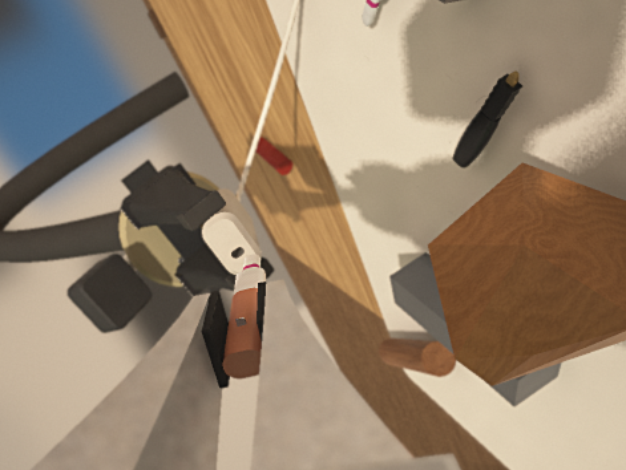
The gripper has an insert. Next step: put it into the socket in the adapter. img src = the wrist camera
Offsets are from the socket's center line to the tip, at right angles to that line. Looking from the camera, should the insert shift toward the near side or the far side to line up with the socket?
Far side
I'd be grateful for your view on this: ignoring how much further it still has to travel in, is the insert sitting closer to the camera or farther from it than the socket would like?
closer
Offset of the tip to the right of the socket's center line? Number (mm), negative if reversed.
5.4
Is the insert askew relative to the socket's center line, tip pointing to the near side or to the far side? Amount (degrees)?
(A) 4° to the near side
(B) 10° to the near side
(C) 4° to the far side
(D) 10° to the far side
A
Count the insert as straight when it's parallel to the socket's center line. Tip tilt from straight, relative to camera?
4° toward the camera.
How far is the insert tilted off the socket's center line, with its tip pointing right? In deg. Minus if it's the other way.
6
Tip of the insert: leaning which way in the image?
Right
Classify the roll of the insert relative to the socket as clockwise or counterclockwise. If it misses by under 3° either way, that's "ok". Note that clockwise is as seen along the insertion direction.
clockwise
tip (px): (252, 256)
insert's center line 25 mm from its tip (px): (250, 288)
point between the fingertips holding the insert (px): (245, 312)
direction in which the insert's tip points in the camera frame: [0.07, -0.42, 0.91]
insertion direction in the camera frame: [-0.03, -0.34, 0.94]
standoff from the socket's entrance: 29.0 mm
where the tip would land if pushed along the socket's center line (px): (247, 235)
